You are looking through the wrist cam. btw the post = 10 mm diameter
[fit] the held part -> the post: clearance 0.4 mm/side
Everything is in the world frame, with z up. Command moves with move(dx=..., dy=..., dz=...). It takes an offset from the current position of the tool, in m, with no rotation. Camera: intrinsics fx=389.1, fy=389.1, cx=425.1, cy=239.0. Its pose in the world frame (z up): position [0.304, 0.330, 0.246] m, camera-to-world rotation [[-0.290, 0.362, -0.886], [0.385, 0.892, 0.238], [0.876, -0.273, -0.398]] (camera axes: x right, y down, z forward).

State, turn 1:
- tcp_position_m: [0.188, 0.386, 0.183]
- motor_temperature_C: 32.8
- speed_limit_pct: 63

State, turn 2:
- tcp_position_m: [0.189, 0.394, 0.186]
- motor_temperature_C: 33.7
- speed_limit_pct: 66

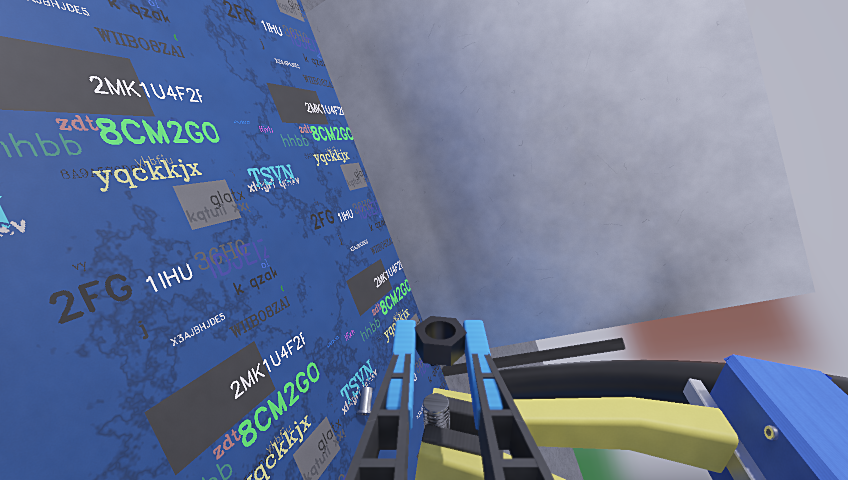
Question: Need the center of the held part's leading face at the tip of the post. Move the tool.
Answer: move(dx=0.003, dy=0.019, dz=-0.009)
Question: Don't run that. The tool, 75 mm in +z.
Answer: move(dx=0.000, dy=0.000, dz=0.075)
